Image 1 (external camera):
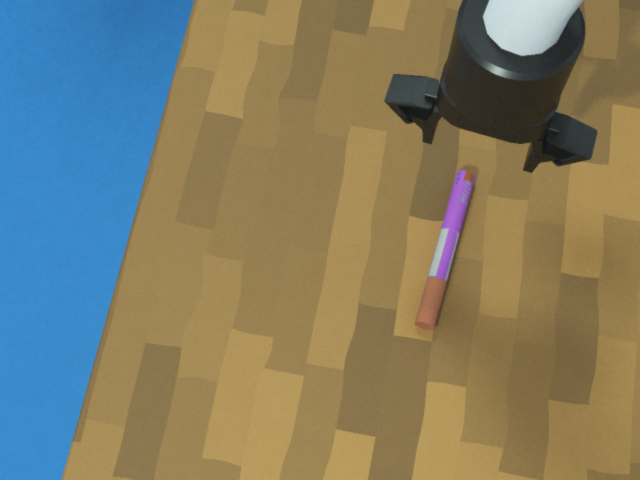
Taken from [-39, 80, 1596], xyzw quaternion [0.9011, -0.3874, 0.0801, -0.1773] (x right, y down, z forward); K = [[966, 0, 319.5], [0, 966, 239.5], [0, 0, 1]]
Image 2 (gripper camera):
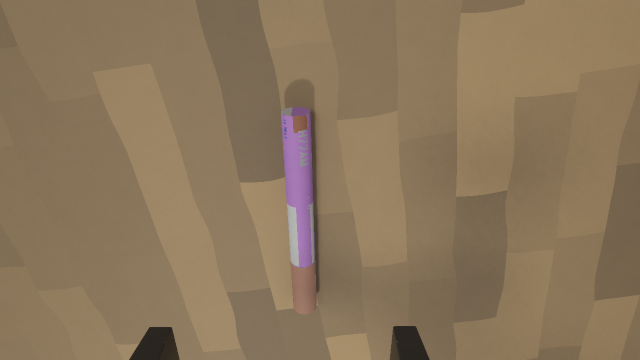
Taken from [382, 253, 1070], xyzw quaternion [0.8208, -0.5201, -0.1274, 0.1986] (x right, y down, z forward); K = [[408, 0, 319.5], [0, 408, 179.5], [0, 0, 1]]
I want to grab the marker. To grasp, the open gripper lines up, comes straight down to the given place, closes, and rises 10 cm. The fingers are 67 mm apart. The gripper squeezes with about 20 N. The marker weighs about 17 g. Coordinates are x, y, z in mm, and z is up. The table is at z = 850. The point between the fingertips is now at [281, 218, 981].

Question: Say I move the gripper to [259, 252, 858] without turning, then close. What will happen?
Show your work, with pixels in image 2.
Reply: Open fingertips: [175, 183] and [289, 183]
Their height above the table: 8 mm
Way in: a finger hits the marker at [299, 204].
Answer: A finger hits the marker on the way in.

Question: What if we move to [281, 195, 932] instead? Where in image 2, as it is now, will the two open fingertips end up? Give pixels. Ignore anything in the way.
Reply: [264, 272] and [420, 271]

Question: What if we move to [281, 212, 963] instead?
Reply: [211, 313] and [399, 312]

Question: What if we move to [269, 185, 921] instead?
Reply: [278, 282] and [419, 281]

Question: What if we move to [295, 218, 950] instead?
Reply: [214, 256] and [396, 255]

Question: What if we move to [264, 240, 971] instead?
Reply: [110, 340] and [305, 339]

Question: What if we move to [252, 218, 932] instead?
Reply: [192, 301] and [341, 300]
